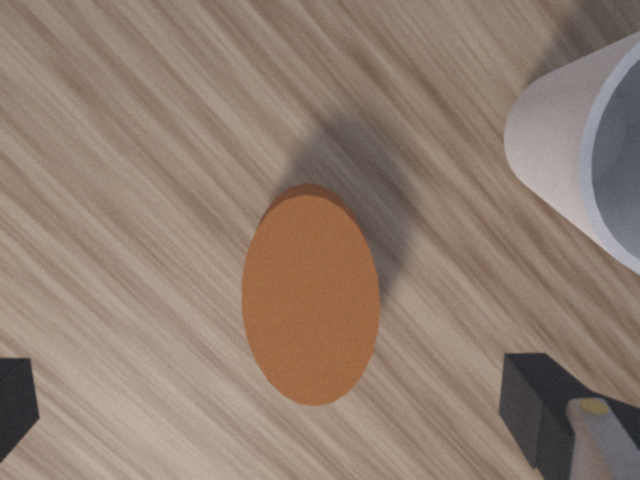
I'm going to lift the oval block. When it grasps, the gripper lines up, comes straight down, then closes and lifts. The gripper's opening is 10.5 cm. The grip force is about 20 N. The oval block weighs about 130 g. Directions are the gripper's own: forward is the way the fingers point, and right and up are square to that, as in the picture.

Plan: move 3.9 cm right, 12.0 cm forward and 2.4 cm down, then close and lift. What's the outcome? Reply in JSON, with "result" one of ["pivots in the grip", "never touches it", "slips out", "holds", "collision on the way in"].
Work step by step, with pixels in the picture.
Open fingertips: (262, 296) and (488, 294)
Their height above the table: 1.3 cm
Way in: a finger hits the oval block at (256, 296).
Answer: {"result": "collision on the way in"}

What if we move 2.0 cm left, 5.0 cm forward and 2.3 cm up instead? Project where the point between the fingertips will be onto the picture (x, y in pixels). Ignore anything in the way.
(215, 233)
